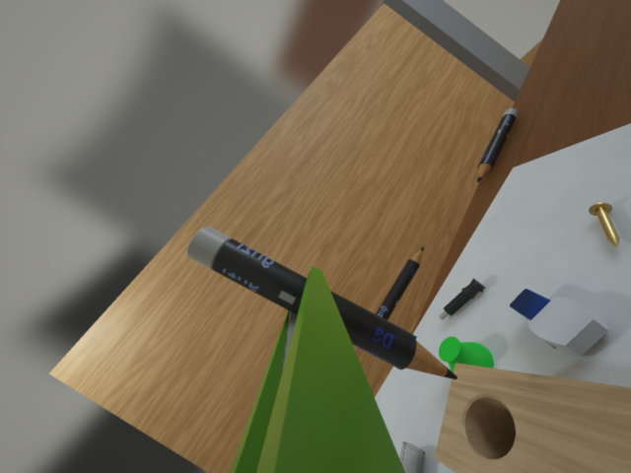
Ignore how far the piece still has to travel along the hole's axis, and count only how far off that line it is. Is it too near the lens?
No

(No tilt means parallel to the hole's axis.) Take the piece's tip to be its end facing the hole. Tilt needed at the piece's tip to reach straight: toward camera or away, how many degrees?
Away, 5°

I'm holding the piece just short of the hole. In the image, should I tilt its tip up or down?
Down

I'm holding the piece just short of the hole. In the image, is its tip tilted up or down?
Up

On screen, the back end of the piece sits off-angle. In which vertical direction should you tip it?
Up

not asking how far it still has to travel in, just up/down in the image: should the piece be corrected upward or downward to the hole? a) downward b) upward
a

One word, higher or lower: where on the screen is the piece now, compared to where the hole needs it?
higher

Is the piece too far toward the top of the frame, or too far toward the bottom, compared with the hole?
Too far toward the top
